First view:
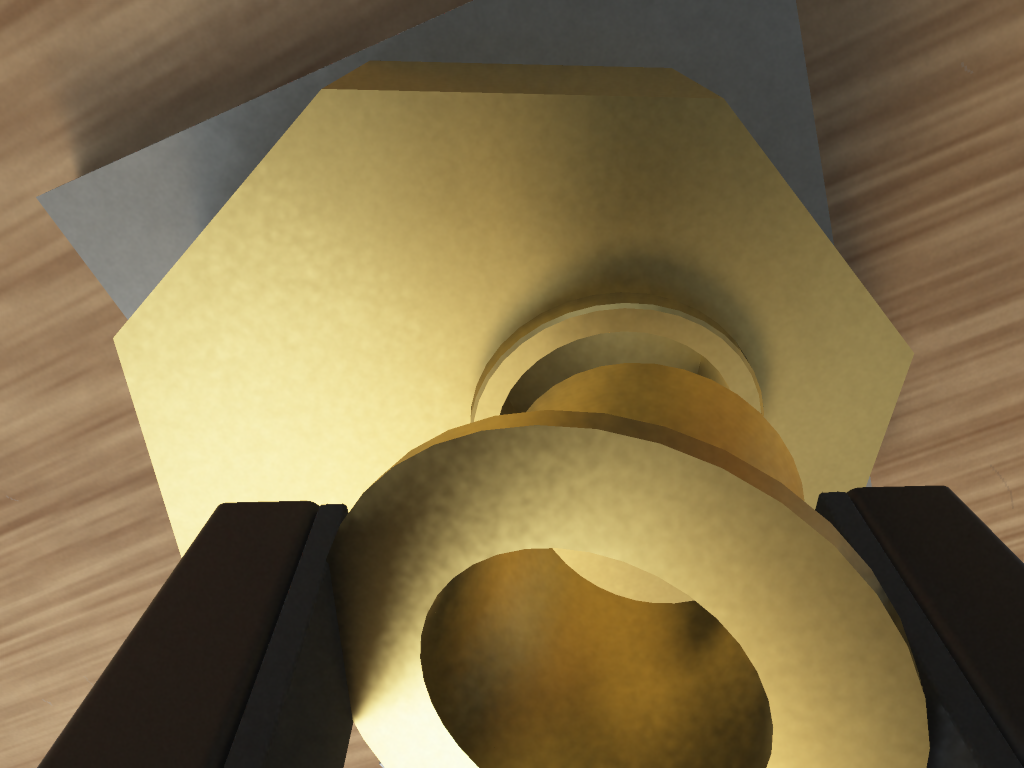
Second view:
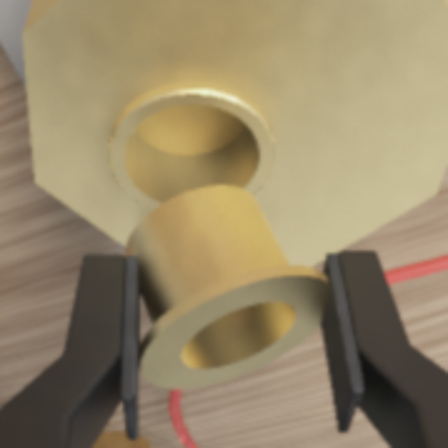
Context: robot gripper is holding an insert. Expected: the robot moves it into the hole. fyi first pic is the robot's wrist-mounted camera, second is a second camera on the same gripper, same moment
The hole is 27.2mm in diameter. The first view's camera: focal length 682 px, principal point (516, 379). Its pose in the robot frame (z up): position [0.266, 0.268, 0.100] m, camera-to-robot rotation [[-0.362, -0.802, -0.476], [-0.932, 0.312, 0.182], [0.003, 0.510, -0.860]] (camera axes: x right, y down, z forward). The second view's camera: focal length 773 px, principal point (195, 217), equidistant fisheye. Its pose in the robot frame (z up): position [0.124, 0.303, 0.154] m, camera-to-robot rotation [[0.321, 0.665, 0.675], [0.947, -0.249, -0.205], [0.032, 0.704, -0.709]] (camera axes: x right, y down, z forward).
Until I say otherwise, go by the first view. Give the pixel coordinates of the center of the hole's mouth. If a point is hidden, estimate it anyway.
(616, 438)
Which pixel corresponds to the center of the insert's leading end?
(643, 503)
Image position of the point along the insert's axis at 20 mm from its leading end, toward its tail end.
(593, 663)
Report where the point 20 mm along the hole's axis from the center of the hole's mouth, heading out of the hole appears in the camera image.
(645, 571)
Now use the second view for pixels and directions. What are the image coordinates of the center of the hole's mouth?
(192, 159)
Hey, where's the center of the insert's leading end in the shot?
(193, 233)
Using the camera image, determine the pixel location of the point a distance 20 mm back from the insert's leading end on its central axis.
(233, 321)
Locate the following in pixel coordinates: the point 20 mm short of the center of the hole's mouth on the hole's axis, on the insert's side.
(195, 231)
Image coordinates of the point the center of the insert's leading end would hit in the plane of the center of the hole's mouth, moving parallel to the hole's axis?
(191, 175)
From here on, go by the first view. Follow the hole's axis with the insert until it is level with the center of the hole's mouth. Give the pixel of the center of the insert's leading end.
(619, 405)
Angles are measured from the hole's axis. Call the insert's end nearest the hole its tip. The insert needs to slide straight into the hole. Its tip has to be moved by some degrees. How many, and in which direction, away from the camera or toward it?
14 degrees, toward the camera.
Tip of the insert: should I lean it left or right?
Left.
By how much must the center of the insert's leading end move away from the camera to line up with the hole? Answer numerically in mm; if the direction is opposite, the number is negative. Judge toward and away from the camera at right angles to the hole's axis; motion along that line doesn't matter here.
4.3
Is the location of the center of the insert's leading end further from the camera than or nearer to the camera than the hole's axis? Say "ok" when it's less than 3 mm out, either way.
nearer
